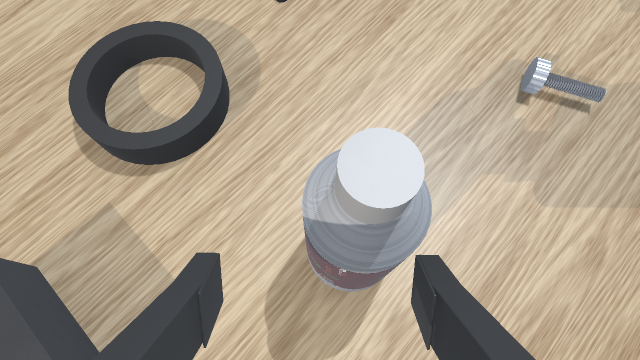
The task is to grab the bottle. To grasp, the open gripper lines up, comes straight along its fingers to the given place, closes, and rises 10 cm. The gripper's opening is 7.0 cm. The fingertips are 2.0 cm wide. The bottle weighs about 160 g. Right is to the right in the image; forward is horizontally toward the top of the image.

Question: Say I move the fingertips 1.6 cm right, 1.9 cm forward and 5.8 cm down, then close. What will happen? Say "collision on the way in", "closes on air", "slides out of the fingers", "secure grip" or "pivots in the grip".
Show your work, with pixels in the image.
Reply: Open fingertips: (281, 254) and (416, 256)
Their height above the table: 3.8 cm
Way in: clear.
The fingers overlap it by 3.4 cm from their tips.
Width at the pads: 5.2 cm
Once gripped, the pads press on it about 10° from head-on.
Weight: about 160 g
Center of mass: (358, 225)
The pads can hold that.
Answer: secure grip

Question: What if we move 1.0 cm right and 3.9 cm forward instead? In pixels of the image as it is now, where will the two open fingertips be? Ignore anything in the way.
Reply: (255, 179) and (429, 180)

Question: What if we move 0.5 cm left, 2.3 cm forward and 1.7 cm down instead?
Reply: (224, 227) and (388, 228)

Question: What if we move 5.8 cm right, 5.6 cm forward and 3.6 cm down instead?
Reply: (363, 173) and (503, 175)

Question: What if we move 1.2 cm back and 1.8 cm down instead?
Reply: (228, 315) and (405, 316)
